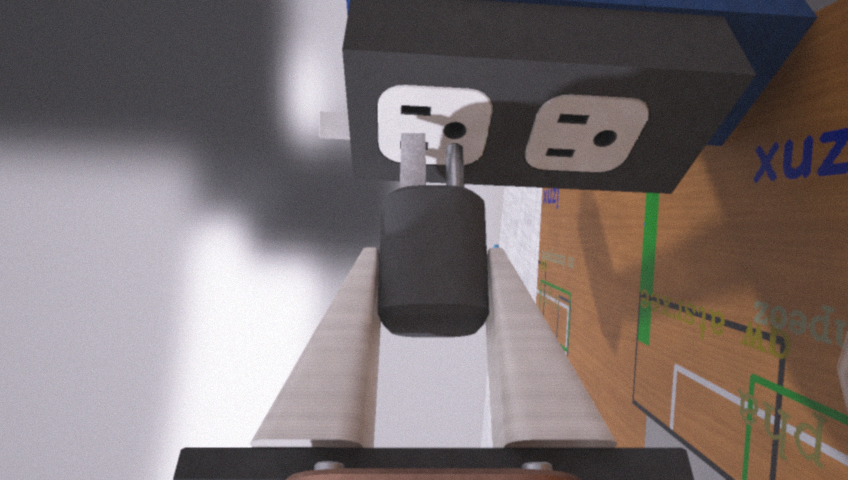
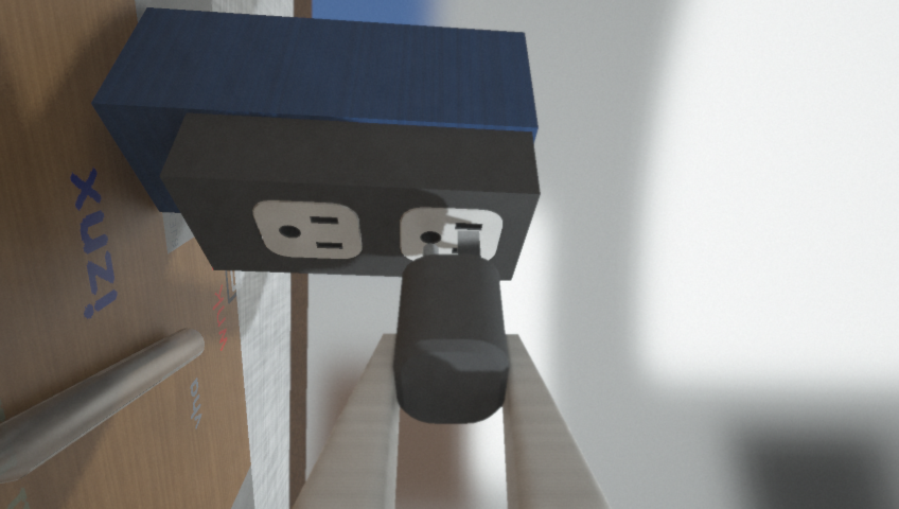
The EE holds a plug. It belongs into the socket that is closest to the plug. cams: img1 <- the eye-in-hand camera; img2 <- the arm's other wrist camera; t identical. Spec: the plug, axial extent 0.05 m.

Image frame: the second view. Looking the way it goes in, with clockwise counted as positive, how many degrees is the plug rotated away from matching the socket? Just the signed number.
-4
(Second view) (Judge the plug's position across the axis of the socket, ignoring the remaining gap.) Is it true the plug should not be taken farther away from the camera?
No
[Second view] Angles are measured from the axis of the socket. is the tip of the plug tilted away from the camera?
yes
